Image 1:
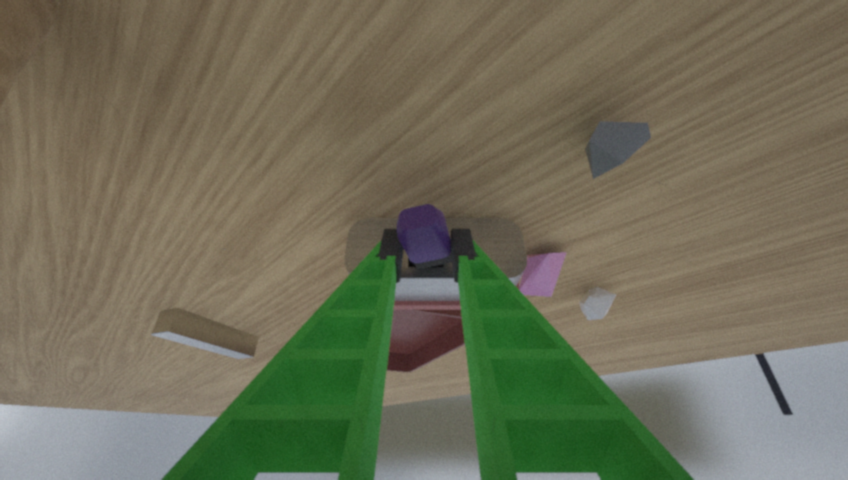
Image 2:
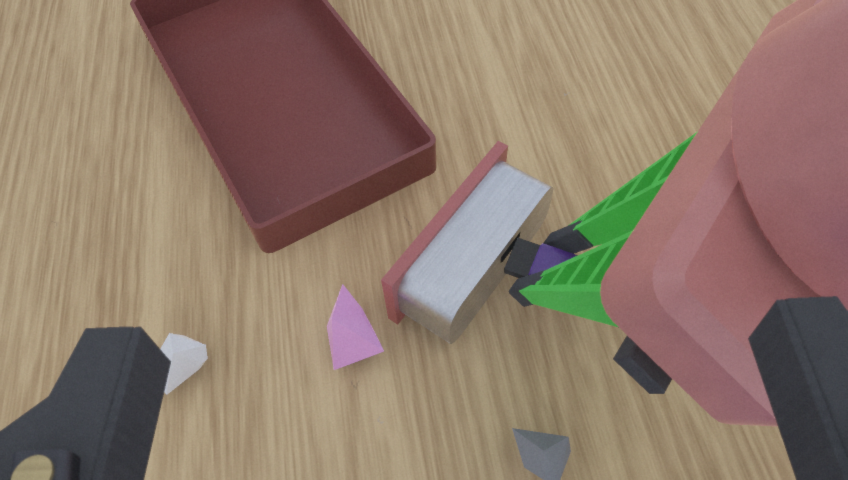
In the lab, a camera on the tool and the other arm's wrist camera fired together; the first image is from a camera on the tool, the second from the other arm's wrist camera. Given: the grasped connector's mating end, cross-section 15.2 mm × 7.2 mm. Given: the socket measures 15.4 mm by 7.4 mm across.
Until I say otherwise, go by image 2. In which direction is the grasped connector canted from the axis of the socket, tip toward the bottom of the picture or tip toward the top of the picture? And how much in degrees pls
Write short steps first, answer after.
Tip at (510, 256)
10 mm back along its center line: (533, 264)
If it were straight, that would be at (531, 268)
The difference has a component of 4.6 px toward the top of the picture
At about 2.46 px/mm, that's 4.6 / 2.46 = 1.9 mm
Its tail end leans asin(1.9 / 10) = 11° that way, so its tip points toward the bottom of the picture
Answer: down, 11°
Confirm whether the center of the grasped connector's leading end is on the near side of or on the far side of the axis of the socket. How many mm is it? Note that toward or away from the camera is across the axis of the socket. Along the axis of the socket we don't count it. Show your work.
Image 2: tip at (510, 256), socket at (510, 248)
Image 1: tip at (433, 258), socket at (425, 259)
Let g be the gap along the axis, d the offset away from image 2's camera, and s the offset downward in image 2
s ≈ 2.8 mm
In image 2 it looks 1.8 mm out along the axis: 0.98 g + 0.21 d = 1.8
In image 1 it looks 0.6 mm out along the axis: 0.48 g + 0.77 d + 0.41 s = 0.6
Solving: g = 2.3 mm, d = -2.1 mm
Answer: near side, 2.1 mm
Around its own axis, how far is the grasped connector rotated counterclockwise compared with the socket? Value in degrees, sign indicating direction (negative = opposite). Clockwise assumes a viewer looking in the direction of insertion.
7
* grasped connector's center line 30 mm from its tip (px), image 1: (419, 221)
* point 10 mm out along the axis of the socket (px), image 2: (530, 260)
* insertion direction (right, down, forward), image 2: [-0.81, -0.49, 0.33]
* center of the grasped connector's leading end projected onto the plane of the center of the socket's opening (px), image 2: (505, 253)
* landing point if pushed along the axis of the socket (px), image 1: (433, 261)
